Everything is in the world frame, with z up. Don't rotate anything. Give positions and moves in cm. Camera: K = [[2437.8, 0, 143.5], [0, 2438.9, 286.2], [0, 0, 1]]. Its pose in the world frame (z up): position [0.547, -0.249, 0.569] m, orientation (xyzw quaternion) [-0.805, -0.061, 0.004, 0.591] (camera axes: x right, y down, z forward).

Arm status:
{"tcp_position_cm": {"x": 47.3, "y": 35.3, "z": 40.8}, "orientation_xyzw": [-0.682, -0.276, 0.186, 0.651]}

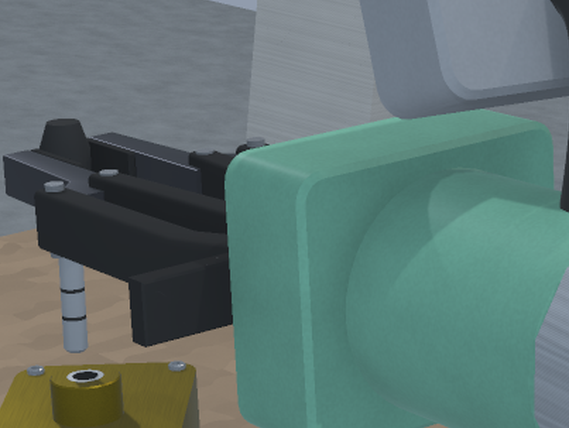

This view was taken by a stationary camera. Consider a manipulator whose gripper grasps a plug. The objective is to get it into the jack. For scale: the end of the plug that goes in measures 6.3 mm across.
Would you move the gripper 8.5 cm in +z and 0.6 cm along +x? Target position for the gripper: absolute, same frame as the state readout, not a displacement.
{"x": 47.9, "y": 35.3, "z": 49.3}
